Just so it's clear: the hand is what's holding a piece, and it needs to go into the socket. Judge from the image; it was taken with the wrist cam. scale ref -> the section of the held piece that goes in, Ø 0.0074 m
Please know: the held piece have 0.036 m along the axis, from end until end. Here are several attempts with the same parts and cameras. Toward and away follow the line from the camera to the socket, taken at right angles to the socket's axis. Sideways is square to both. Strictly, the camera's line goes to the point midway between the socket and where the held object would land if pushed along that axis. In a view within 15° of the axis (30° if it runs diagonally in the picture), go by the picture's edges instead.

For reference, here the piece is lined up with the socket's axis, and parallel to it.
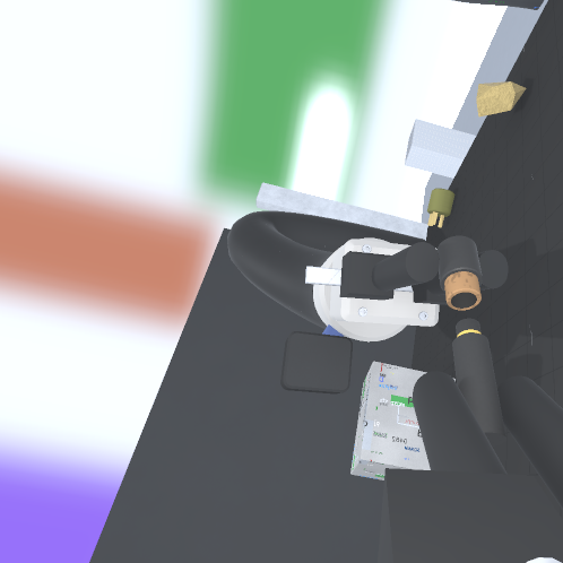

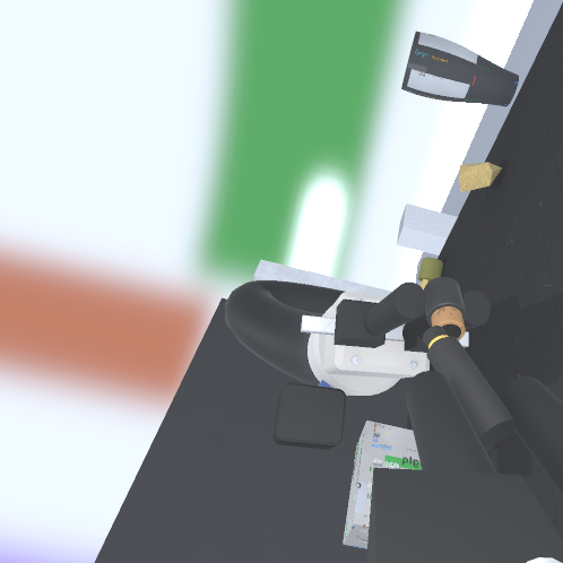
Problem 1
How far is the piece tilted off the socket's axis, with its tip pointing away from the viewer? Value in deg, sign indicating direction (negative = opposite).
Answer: -8
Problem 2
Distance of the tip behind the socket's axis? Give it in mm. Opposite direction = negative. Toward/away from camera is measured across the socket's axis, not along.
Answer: -11.5

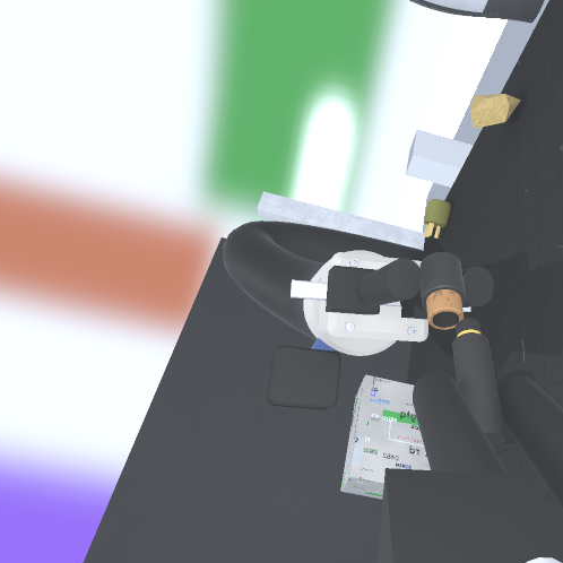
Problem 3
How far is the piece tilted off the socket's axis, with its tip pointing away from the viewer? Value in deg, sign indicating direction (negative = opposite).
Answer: -1
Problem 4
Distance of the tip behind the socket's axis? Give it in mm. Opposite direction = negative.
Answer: 1.9

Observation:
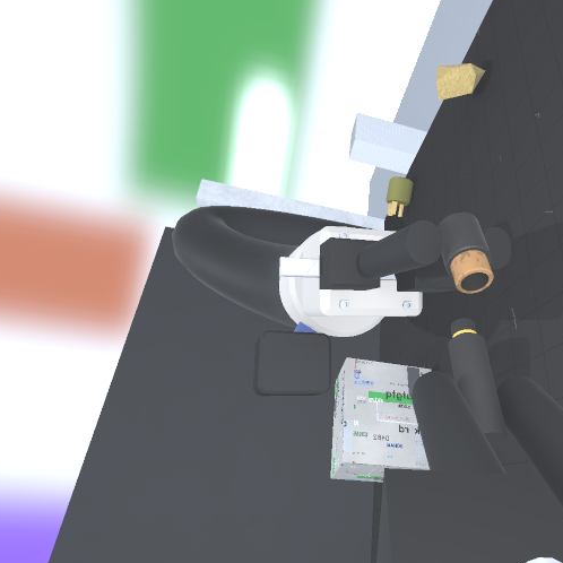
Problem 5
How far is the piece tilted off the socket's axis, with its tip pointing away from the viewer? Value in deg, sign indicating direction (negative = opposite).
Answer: 2
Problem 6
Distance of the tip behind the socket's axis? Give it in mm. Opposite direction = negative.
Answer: 10.4

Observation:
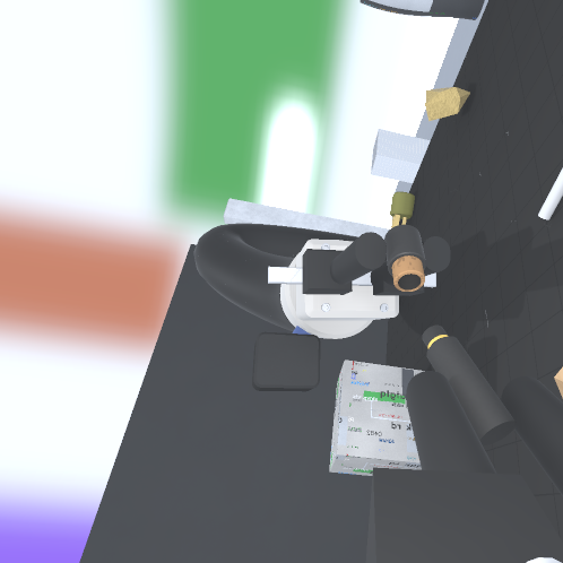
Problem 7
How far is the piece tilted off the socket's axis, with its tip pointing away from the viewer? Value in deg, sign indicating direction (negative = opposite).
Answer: 1
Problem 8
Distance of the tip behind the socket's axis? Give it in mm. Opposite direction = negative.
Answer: -1.6
